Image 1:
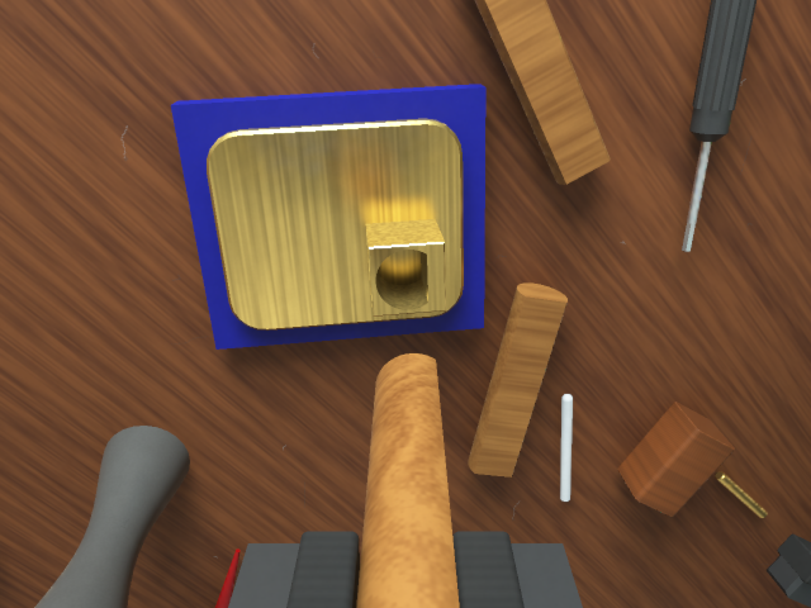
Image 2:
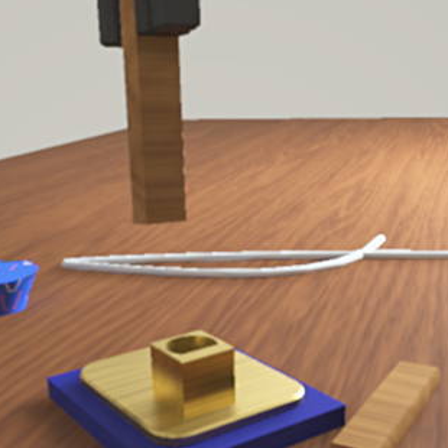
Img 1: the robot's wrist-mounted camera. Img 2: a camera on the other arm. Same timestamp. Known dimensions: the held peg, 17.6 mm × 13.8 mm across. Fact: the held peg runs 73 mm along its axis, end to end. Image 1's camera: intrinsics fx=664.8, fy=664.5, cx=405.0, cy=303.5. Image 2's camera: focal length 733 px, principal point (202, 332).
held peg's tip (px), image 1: (413, 387)
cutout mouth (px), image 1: (408, 280)
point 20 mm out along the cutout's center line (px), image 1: (415, 309)
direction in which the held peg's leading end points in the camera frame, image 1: [0.00, -0.37, 0.93]
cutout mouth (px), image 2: (191, 344)
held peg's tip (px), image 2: (159, 221)
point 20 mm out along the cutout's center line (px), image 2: (189, 290)
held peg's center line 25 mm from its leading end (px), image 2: (155, 142)
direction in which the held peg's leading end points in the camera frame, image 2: [0.04, 0.97, 0.26]
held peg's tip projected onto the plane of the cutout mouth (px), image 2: (166, 347)
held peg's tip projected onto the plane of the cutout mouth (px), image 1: (398, 306)
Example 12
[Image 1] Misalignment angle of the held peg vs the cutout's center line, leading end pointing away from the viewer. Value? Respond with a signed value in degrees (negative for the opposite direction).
4
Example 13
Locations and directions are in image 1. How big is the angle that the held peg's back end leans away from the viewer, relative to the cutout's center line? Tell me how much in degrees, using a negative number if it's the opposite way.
-4
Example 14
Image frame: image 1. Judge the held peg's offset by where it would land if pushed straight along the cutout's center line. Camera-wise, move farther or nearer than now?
Nearer
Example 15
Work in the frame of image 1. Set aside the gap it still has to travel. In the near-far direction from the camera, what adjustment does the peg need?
Move it nearer the camera.
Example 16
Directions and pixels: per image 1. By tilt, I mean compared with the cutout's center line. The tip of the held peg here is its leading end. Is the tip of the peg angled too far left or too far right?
Too far right
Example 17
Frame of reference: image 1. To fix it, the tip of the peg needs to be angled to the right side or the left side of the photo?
It needs to be angled to the left side.
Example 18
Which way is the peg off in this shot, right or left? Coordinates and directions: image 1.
It's off to the left.
